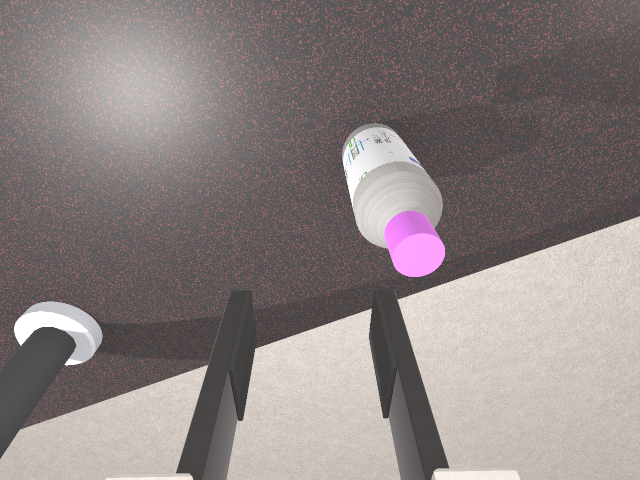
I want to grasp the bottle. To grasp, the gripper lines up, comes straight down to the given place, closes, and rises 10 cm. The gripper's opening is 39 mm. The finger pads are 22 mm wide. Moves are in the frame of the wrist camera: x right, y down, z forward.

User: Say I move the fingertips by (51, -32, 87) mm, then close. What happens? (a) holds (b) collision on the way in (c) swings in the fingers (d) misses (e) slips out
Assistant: a

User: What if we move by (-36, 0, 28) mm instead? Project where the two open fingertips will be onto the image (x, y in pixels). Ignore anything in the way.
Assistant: (178, 301) and (273, 300)

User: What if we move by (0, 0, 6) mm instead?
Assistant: (257, 311) and (368, 310)

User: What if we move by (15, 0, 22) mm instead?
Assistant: (302, 303) and (401, 302)

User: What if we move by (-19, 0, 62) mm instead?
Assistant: (240, 289) and (317, 288)

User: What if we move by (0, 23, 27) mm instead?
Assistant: (266, 358) and (361, 356)

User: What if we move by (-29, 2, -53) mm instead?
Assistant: (47, 388) and (258, 385)

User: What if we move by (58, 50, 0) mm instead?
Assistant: (429, 465) and (544, 463)
